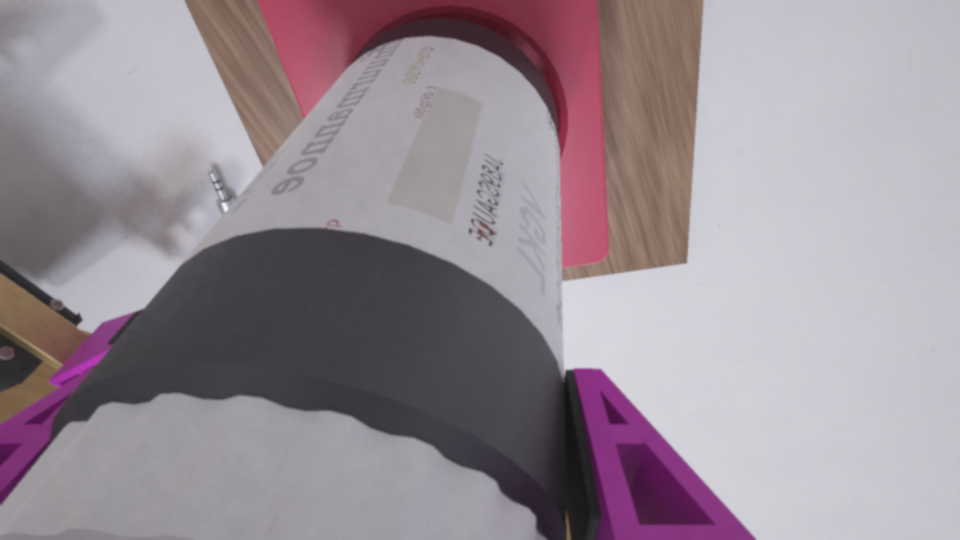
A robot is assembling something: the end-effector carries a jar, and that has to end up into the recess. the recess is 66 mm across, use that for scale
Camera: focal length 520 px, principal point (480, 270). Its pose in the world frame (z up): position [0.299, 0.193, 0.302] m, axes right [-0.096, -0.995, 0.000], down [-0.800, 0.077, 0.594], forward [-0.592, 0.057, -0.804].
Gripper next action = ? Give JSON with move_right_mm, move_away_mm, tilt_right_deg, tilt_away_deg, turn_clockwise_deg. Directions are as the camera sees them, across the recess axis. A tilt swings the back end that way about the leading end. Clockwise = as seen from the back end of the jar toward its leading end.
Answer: {"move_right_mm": 1.5, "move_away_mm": 1.6, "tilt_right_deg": 5, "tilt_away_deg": -5, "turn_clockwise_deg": 0}
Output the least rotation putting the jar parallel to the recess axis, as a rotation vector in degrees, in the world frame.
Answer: [6, 3, 0]
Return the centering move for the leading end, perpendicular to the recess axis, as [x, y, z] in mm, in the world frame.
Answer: [-1.9, -1.1, 0.0]
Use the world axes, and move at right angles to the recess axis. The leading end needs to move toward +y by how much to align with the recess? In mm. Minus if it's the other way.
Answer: -1.1
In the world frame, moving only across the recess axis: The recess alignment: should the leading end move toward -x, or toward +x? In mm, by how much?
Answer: 1.9 mm -x
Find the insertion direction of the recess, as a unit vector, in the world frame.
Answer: [0.00, 0.00, -1.00]
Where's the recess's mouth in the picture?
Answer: (454, 131)
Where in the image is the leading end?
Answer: (448, 133)
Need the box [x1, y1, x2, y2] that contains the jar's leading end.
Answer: [347, 24, 551, 217]
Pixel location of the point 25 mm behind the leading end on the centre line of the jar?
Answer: (434, 176)
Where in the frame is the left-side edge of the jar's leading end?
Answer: (347, 114)
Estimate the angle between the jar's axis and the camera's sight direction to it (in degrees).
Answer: 27
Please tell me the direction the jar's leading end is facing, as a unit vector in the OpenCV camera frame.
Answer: [0.11, -0.64, 0.76]
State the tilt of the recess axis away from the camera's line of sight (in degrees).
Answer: 22
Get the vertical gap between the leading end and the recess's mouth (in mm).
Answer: 6.3
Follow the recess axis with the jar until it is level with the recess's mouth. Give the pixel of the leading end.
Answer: (449, 125)
